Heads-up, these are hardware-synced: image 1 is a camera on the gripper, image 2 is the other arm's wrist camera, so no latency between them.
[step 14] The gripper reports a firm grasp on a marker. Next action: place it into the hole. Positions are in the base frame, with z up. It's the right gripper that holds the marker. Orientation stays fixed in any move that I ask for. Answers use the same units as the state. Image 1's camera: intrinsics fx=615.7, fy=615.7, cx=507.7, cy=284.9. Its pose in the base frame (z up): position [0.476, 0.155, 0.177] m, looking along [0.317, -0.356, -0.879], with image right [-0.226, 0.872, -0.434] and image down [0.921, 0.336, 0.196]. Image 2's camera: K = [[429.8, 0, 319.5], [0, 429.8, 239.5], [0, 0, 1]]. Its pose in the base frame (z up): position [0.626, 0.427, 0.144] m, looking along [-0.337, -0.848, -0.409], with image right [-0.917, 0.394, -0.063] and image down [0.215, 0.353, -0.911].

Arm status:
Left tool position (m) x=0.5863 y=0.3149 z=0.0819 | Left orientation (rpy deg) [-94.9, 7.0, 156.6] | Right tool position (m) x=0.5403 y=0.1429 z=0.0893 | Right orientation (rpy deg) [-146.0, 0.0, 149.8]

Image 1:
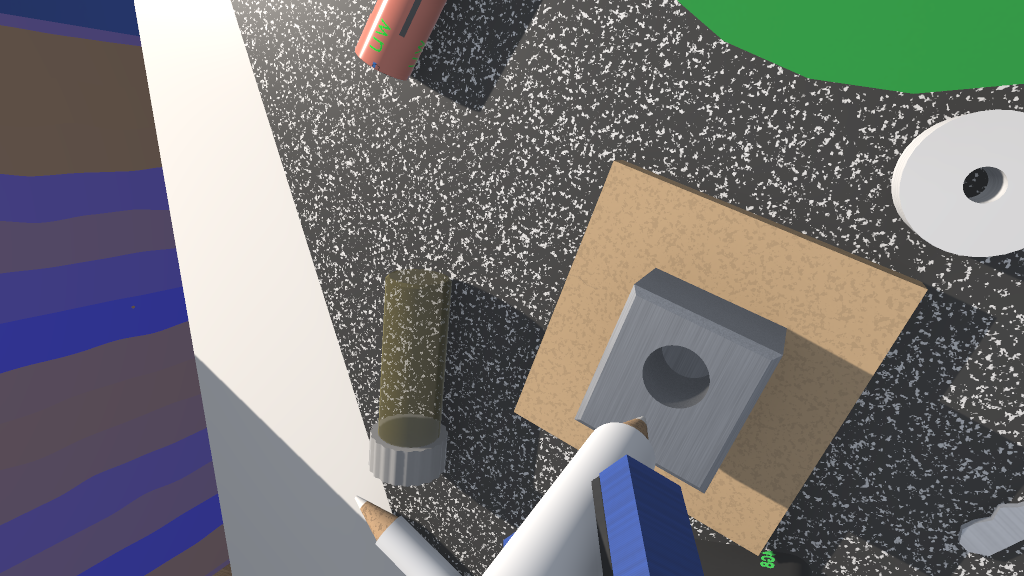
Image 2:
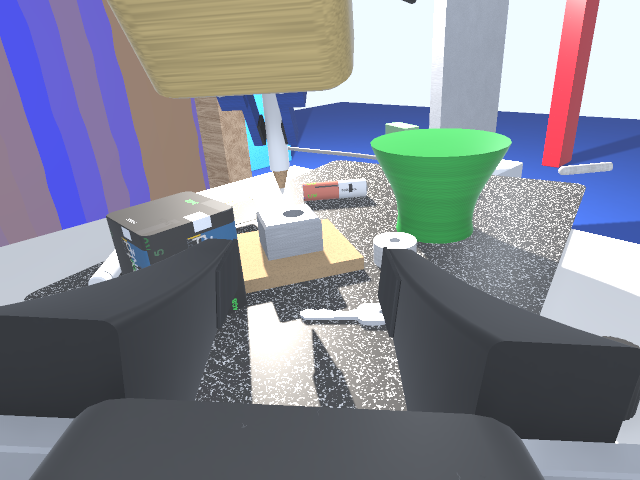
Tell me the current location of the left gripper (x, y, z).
x=0.5863 y=0.3149 z=0.0819
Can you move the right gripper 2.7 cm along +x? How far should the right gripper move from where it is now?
x=0.0270 y=0.0000 z=0.0000
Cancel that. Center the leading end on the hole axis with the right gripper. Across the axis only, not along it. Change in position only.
x=-0.0058 y=0.0023 z=0.0000
